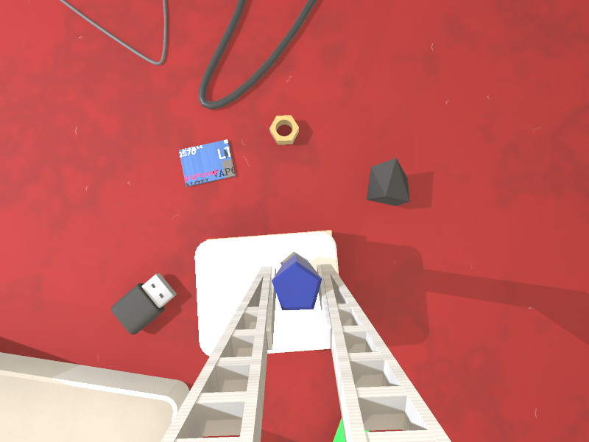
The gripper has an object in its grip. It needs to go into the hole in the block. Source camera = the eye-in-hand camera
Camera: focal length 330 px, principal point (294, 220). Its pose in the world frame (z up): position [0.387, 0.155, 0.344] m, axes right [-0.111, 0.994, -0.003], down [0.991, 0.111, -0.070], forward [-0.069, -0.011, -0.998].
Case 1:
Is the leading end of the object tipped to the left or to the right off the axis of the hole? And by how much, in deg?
0.0°
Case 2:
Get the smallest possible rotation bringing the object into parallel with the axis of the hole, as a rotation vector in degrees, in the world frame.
[0, 0, 0]
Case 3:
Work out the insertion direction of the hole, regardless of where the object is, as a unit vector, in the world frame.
[0.00, 0.00, -1.00]
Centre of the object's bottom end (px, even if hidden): (296, 267)
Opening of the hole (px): (295, 266)
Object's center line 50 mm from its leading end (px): (296, 278)
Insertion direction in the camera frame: [0.00, 0.07, 1.00]
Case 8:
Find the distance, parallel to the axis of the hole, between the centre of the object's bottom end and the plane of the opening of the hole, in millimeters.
Unclear from nearly end-on: roughly 5 to 22 mm. A side view would settle it.
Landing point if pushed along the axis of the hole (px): (296, 266)
